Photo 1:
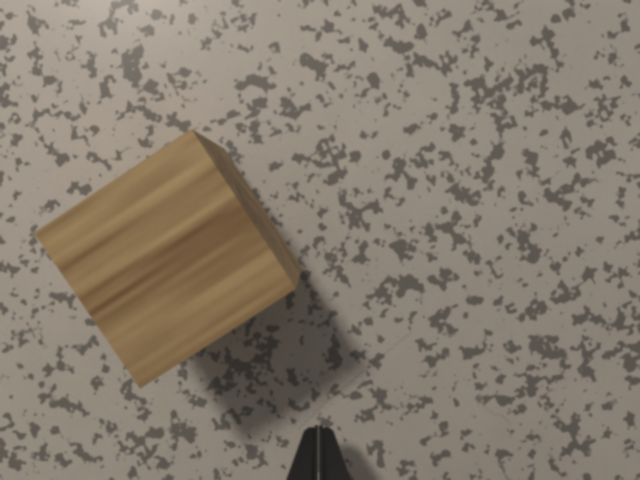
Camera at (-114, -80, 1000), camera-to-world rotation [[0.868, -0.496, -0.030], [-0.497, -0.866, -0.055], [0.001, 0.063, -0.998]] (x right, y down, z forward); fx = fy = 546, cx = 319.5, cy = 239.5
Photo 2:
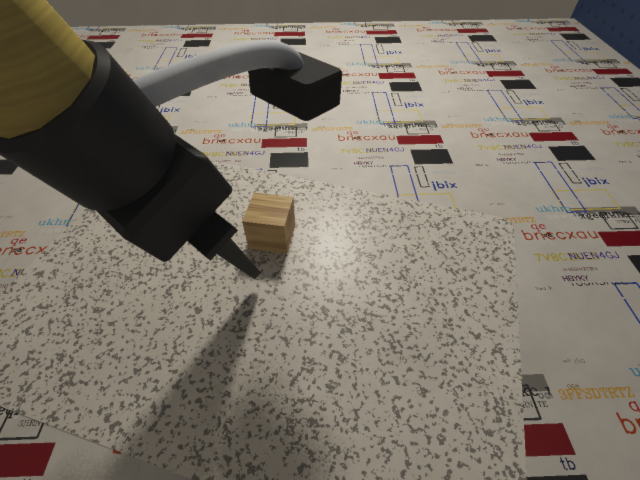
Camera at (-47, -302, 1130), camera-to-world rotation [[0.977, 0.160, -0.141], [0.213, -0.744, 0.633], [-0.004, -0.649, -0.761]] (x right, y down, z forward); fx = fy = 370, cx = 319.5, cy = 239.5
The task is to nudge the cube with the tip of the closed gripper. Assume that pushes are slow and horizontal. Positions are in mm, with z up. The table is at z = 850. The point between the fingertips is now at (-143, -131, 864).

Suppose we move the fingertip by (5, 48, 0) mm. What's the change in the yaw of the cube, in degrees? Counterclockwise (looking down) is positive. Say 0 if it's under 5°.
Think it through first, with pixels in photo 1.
The push goes from (318, 436) to (240, 264).
In photo 1, it goes mostly up.
The center of mass is at (188, 252). Projected to the push's height, it's at (193, 250).
The push's line passes right of the center of mass.
Pushing up, right of the center of mass, turns it counterclockwise.
Answer: 15
